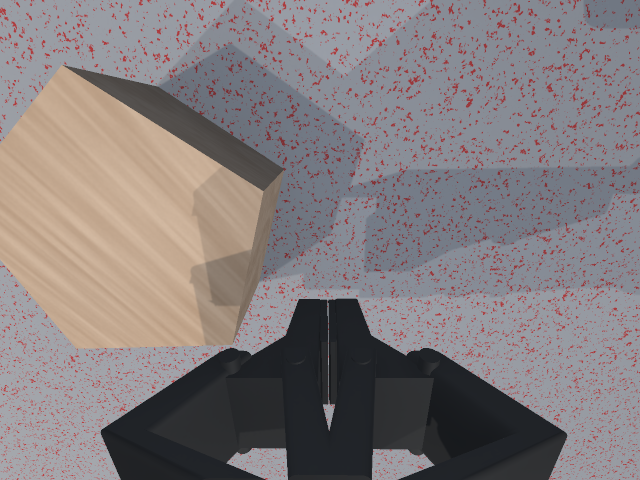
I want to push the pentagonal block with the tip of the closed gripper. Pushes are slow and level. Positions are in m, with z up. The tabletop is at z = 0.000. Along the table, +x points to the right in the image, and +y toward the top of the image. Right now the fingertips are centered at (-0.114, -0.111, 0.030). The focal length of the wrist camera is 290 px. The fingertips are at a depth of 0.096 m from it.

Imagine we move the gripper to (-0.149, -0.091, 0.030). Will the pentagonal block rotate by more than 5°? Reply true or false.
false

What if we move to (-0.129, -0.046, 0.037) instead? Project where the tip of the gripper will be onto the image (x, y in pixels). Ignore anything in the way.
(266, 113)

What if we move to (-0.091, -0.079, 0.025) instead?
(405, 234)
